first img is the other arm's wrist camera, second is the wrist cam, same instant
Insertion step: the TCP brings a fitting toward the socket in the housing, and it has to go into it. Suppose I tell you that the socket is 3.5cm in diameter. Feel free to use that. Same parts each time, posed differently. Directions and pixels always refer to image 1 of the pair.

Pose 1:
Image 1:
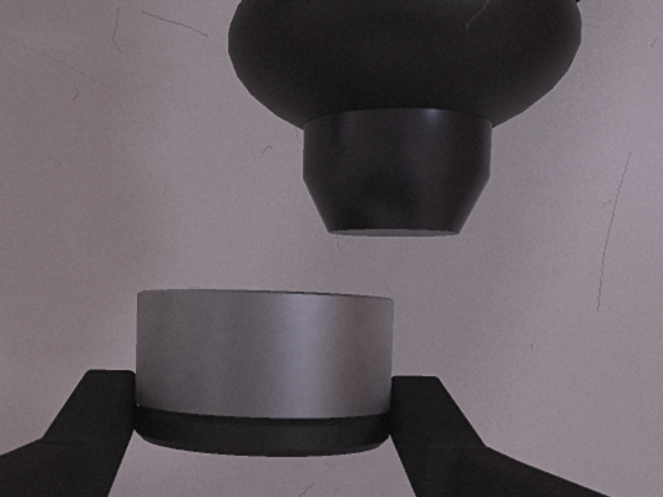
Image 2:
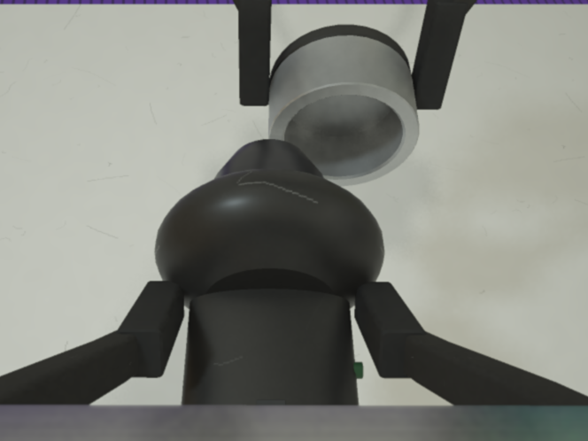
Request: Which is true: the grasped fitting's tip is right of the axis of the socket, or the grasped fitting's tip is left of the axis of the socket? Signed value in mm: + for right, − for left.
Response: 21.6
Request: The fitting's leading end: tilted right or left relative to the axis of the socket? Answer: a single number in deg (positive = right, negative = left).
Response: 1
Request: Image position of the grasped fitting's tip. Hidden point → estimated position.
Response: (392, 233)
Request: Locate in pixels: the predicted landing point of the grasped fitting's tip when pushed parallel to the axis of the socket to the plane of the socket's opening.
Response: (390, 299)
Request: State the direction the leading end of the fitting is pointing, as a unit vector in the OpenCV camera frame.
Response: [-0.02, 0.99, 0.11]

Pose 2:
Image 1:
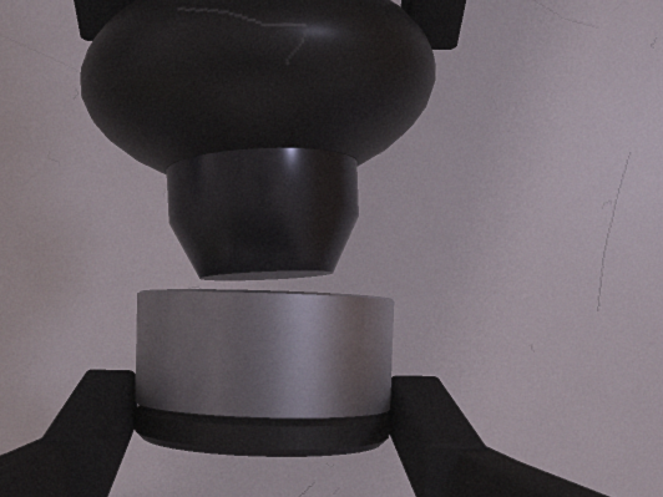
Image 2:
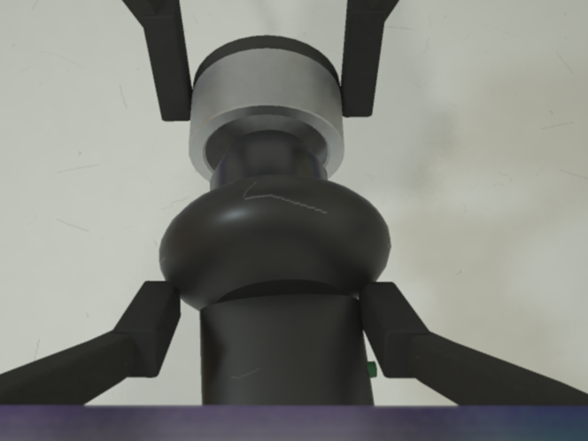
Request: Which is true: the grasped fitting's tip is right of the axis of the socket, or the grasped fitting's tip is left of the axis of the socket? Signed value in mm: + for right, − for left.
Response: 0.0
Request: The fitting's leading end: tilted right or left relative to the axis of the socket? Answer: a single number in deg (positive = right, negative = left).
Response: 4
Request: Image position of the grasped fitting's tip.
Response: (266, 276)
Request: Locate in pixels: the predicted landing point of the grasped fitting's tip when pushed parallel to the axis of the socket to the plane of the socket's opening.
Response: (265, 294)
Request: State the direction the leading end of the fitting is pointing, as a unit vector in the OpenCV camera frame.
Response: [0.04, 1.00, 0.06]
